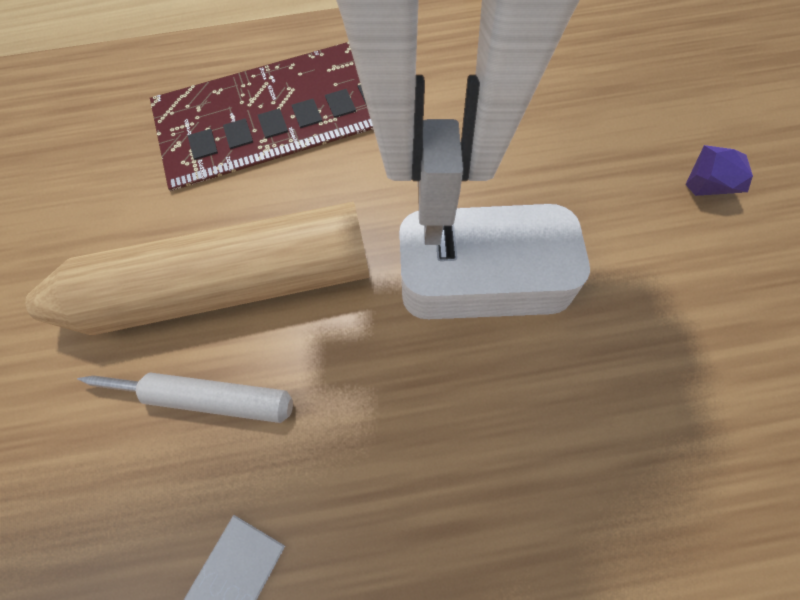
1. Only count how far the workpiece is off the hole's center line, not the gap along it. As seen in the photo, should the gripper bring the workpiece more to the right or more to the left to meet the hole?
It should bring it more to the right.
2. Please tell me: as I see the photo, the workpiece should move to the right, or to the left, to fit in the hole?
To the right
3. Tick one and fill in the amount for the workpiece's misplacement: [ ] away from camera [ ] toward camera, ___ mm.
Toward camera, 2.6 mm
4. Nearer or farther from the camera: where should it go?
farther
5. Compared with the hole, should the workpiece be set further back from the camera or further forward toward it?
Further back
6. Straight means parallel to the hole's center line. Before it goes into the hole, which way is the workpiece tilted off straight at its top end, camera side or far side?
Far side
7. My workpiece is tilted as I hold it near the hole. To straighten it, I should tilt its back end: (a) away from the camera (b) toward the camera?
b
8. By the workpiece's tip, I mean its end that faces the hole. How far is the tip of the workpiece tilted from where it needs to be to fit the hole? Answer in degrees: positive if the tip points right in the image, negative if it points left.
-2°
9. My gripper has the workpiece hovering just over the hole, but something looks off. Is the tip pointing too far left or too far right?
Too far left.
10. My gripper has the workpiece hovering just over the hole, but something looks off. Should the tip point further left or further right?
Further right.
